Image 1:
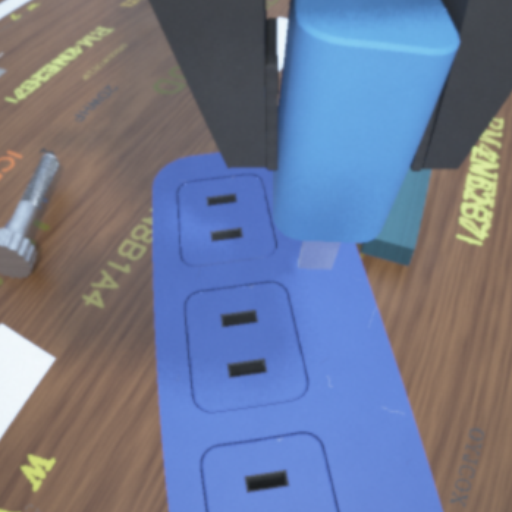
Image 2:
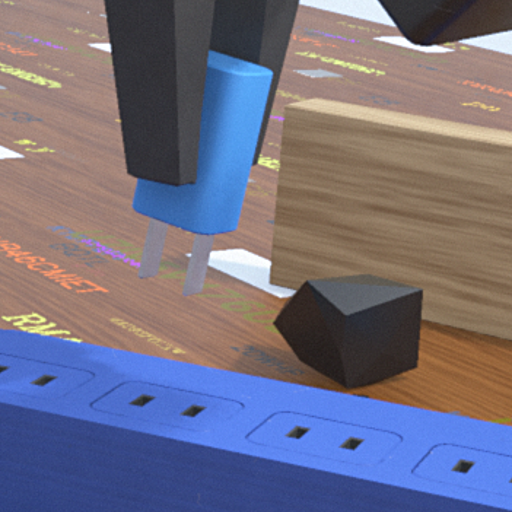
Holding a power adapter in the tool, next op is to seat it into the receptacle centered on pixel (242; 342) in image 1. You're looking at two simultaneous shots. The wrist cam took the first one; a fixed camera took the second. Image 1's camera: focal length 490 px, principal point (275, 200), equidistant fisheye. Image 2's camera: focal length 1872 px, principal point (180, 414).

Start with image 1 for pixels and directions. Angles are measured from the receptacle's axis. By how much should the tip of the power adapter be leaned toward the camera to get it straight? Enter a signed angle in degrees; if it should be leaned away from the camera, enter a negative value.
7°
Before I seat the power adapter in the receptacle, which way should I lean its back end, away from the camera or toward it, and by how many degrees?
Away from the camera, by 7 degrees.
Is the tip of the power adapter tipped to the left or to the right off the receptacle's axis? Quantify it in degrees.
Left, 4 deg
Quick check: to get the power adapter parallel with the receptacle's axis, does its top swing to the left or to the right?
Left
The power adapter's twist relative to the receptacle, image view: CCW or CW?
CW
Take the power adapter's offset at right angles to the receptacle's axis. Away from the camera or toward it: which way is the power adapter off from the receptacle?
away
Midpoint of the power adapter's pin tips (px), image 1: (313, 238)
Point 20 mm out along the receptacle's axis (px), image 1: (237, 295)
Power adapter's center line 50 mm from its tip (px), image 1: (366, 18)
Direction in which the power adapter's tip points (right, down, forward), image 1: [-0.07, 0.59, 0.80]
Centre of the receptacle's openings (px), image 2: (167, 405)
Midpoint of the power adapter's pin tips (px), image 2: (169, 285)
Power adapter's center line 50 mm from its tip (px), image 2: (215, 76)
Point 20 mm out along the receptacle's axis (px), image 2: (173, 322)
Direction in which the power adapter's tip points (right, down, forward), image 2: [-0.21, 0.92, 0.33]
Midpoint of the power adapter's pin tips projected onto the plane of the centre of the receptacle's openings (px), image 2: (162, 380)
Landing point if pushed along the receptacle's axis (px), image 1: (307, 300)
